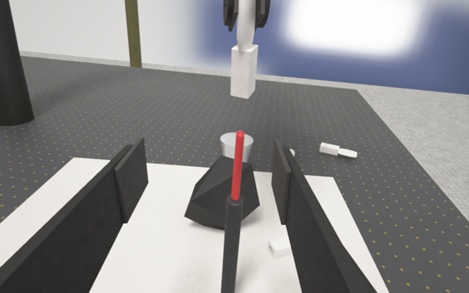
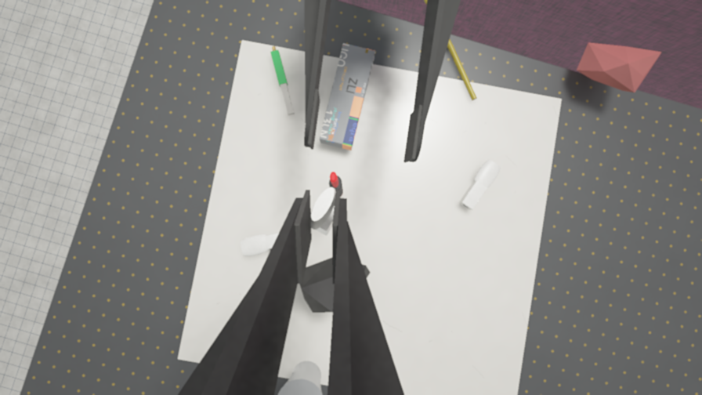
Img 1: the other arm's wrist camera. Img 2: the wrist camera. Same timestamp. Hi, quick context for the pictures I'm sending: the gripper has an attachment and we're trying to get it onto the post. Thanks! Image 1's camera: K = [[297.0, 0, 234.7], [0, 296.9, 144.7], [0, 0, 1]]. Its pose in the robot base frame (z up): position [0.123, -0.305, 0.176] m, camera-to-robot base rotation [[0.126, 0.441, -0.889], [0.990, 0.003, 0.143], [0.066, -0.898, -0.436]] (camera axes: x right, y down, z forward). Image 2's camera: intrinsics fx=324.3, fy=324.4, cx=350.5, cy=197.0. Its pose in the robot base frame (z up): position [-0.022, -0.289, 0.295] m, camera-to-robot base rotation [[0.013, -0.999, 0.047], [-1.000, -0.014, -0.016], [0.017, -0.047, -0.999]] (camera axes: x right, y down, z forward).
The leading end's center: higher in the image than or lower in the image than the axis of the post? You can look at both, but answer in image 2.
Lower

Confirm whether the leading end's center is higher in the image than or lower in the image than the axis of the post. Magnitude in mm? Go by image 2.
24 mm lower

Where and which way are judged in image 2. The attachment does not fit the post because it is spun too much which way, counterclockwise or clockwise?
clockwise

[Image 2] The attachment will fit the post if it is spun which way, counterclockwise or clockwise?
counterclockwise

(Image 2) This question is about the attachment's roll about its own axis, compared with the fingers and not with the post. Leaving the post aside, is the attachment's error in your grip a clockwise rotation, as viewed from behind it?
Yes

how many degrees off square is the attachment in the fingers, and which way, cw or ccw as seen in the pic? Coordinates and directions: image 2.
28° cw

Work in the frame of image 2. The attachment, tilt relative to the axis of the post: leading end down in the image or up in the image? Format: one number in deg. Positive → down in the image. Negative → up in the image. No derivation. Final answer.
9

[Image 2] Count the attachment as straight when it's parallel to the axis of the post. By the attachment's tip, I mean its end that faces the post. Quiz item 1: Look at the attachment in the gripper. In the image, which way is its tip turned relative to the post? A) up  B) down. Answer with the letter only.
B

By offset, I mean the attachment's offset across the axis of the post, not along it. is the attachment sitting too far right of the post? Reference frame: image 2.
no

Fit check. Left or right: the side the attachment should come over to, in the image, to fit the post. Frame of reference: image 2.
Right

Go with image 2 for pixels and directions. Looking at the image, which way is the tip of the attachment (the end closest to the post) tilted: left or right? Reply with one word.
left

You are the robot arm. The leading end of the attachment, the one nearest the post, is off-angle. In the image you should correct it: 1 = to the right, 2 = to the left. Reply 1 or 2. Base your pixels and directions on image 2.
1

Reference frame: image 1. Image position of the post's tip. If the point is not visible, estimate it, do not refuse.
(240, 132)

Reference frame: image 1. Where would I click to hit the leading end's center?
(242, 92)

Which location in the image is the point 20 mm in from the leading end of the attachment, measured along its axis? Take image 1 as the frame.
(244, 54)

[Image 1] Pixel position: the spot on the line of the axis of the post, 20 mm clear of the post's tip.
(243, 90)

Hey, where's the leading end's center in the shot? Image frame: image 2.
(323, 221)

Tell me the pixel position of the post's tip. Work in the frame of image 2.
(333, 176)

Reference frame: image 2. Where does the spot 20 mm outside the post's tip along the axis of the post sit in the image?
(331, 172)

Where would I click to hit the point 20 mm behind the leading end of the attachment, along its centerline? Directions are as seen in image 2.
(323, 215)

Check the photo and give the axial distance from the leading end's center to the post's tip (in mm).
12

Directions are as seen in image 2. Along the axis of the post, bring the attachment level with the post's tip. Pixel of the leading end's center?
(325, 220)

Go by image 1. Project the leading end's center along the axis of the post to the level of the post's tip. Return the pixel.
(241, 114)
